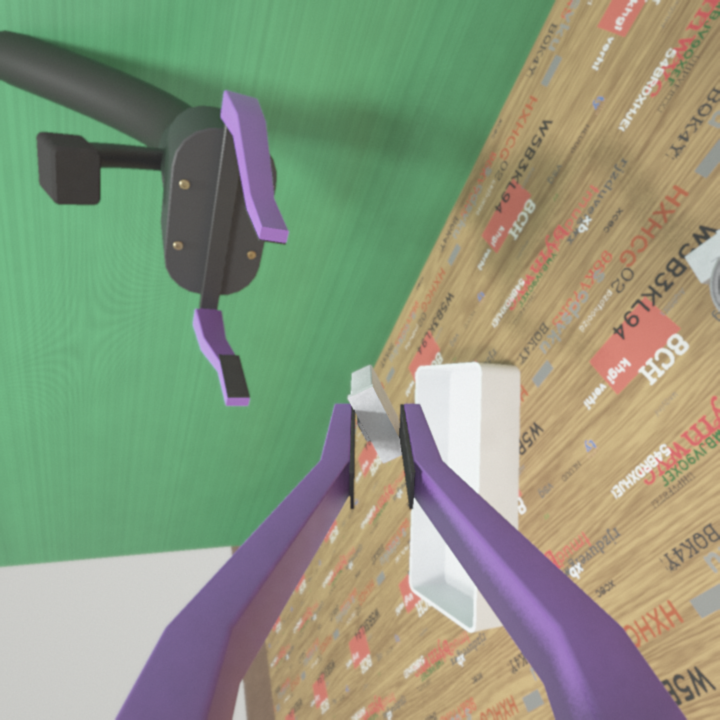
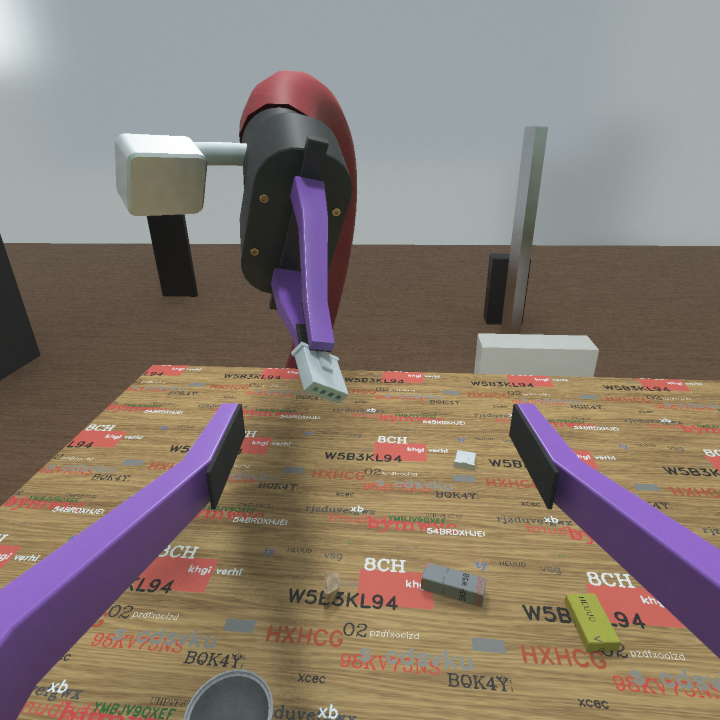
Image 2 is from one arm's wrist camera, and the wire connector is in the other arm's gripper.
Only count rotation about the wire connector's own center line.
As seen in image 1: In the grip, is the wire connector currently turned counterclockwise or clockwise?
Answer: Counterclockwise
